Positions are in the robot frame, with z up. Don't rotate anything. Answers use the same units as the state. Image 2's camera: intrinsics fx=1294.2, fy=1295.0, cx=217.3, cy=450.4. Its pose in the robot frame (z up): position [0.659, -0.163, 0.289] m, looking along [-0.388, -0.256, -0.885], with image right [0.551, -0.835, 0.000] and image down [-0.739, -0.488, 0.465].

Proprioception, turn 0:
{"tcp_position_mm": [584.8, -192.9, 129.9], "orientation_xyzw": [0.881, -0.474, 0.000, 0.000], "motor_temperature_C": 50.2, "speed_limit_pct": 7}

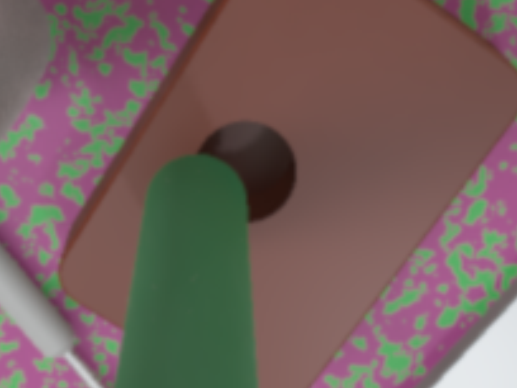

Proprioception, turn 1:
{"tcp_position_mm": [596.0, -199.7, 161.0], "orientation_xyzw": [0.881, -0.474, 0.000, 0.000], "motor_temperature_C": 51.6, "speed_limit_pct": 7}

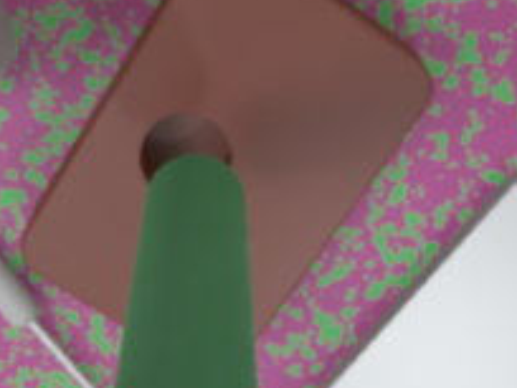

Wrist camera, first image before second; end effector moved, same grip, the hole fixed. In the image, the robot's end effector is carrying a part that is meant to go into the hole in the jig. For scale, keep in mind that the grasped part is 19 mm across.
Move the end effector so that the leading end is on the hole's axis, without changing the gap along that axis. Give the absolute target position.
[594.8, -197.3, 161.0]
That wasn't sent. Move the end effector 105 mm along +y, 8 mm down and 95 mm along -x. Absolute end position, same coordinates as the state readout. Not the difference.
[501.0, -94.7, 153.0]
